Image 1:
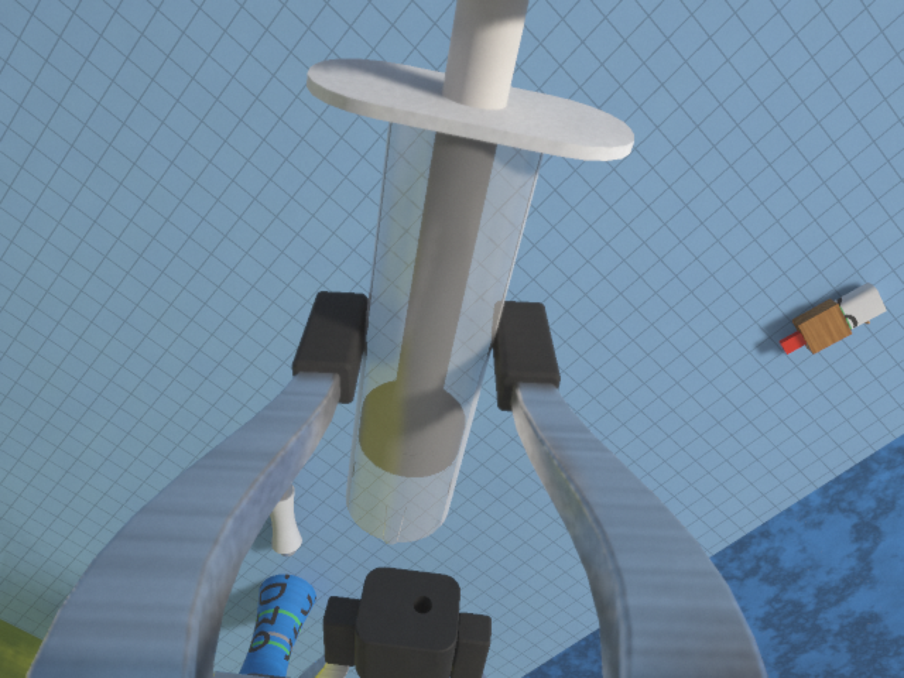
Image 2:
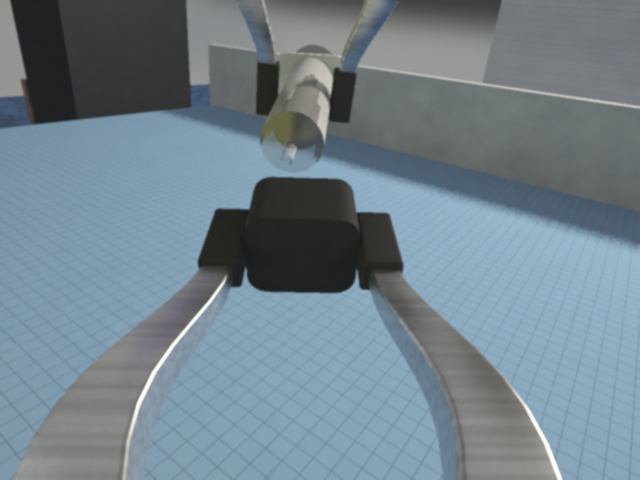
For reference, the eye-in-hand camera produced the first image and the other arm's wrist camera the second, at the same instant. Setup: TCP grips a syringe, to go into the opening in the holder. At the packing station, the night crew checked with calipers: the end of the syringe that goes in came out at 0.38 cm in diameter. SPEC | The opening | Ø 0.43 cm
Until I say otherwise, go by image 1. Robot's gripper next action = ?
Tilt the syringe's back end 4.7° left, pivoting on its tip. Move the syringe 8.2 mm right and 1.6 mm away from the camera. Then slide it straight in.
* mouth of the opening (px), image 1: (422, 604)
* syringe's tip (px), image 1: (390, 538)
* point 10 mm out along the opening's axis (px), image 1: (425, 579)
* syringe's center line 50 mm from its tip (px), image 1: (428, 338)
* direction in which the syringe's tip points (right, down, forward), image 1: [-0.18, 0.80, 0.57]
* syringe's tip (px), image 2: (286, 160)
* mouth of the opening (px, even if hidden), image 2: (315, 216)
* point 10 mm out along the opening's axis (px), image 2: (315, 195)
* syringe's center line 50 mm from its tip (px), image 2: (303, 104)
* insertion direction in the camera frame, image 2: [0.01, 0.58, -0.81]
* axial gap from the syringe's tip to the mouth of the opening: 25.7 mm
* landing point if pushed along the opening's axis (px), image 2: (281, 207)
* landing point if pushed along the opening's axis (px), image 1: (386, 608)

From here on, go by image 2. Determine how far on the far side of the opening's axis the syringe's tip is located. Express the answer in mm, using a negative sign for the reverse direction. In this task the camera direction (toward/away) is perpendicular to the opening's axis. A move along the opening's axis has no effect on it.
-1.8
